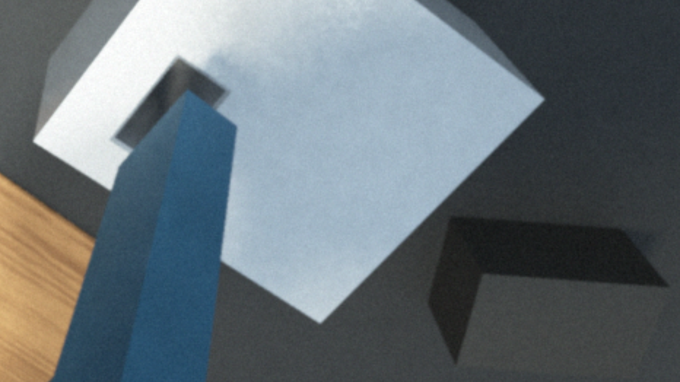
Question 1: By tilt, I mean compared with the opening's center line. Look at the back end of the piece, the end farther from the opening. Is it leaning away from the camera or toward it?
Away
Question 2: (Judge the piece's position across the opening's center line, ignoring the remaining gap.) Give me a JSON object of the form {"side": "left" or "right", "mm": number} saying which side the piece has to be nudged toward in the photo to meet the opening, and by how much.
{"side": "left", "mm": 1.1}
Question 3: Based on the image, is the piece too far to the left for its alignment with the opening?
No
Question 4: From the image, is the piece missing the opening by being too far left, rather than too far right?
No
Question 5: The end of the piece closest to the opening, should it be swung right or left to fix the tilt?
It should be swung left.
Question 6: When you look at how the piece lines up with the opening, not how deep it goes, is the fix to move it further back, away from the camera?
Yes
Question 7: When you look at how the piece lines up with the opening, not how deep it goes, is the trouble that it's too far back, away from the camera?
No
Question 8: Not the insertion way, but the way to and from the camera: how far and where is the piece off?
3.5 mm too close to the camera
